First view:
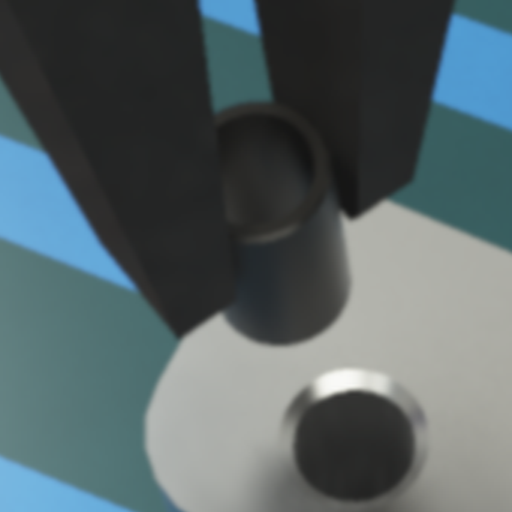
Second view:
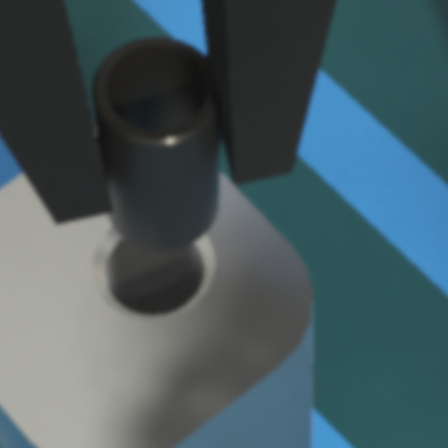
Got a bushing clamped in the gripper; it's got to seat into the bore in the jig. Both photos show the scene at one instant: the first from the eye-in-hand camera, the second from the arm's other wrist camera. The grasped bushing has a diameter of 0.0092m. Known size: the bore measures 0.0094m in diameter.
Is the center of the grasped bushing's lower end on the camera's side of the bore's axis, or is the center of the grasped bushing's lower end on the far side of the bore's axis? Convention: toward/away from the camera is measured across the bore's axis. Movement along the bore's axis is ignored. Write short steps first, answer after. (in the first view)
The first view: tip at [282, 281], bore at [353, 439]
The second view: tip at [162, 200], bore at [153, 265]
Let g be the gap along the axis, d the offset away from the first view's camera, and s the offset to the right in the first view
s ≈ -3.9 mm
In the first view it looks 10.5 mm out along the axis: 0.41 g + 0.91 d + 0.03 s = 10.5
In the second view it looks 4.8 mm out along the axis: 0.5 g - 0.75 d + 0.44 s = 4.8
Solving: g = 18.2 mm, d = 3.5 mm
Answer: Far side

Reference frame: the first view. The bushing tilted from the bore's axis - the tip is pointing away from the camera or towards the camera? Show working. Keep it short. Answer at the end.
If it were straight, the bushing would be seen about 29° from end-on
It's seen about 27° from end-on
Its rear end leans 29 - 27 = 2° towards the camera, so its tip points away from the camera
Answer: Away

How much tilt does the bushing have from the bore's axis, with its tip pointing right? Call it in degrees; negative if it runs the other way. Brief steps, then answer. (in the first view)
Tip at [282, 281]
10 mm back along its center line: [263, 205]
If it were straight, that would be at [272, 198]
The difference has a component of 9.6 px left
At about 16.61 px/mm, that's 9.6 / 16.61 = 0.6 mm
Its rear end leans asin(0.6 / 10) = 3° that way, so its tip points right
Answer: +3

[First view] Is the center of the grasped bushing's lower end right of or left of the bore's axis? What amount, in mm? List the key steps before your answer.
Tip at [282, 281], bore at [353, 439]
Gap along the axis ≈ 18.3 mm
Pushed straight in, it lands at [298, 403]
Its miss has a component of 52.2 px left
Scale that way ≈ 13.23 px/mm
Offset = 52.2 / 13.23 = 3.9 mm
Answer: 3.9 mm left
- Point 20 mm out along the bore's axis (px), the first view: [346, 310]
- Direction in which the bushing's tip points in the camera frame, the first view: [0.07, 0.23, 0.97]
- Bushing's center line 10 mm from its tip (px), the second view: [158, 124]
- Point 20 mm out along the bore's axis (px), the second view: [128, 140]
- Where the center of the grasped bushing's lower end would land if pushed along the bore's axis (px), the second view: [181, 308]

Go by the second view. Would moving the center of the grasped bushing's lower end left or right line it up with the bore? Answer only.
Left

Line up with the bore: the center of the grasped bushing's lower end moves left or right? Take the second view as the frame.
Left
